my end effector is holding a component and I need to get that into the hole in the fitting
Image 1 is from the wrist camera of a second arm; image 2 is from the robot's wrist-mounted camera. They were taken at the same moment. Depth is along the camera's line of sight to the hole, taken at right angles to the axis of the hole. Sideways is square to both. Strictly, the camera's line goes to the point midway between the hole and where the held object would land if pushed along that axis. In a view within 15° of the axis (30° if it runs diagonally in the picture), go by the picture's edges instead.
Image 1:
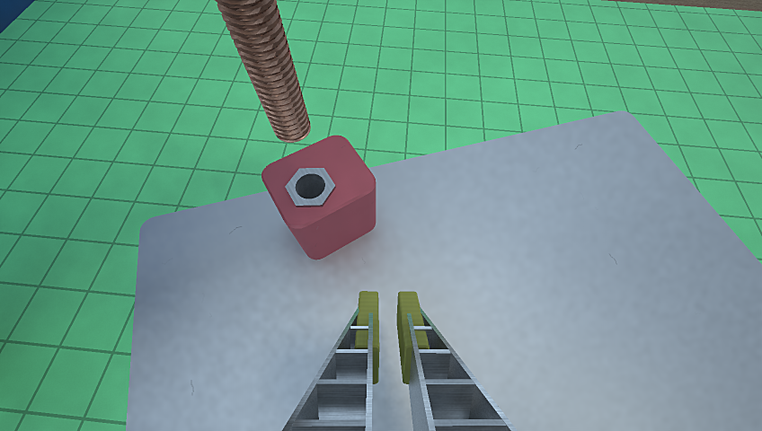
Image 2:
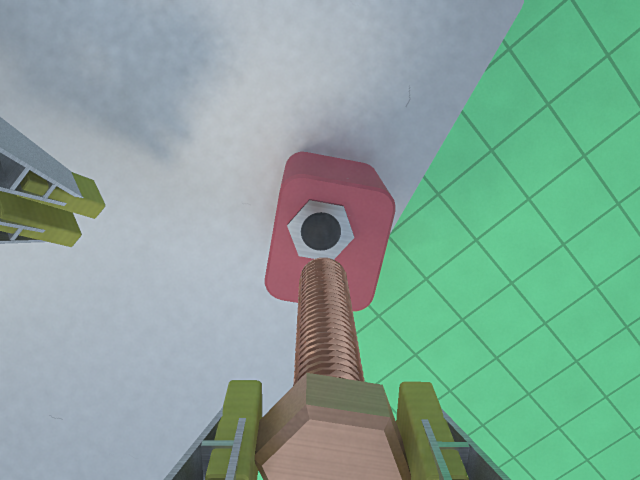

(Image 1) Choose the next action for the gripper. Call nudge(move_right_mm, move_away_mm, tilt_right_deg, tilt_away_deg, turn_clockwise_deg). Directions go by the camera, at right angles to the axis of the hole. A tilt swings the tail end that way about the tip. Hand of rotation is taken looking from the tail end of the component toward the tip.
nudge(-2.2, -0.3, 0, 0, 0)
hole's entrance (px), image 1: [310, 186]
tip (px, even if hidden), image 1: [292, 129]
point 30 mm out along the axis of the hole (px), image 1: [300, 160]
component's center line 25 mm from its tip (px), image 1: [279, 91]
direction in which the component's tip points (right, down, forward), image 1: [-0.02, 0.43, 0.90]
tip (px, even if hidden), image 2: [323, 278]
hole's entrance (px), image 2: [320, 231]
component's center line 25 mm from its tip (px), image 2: [324, 305]
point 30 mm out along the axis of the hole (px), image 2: [322, 251]
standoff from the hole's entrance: 56.4 mm
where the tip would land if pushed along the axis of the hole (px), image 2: [320, 235]
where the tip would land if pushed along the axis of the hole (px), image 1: [313, 184]
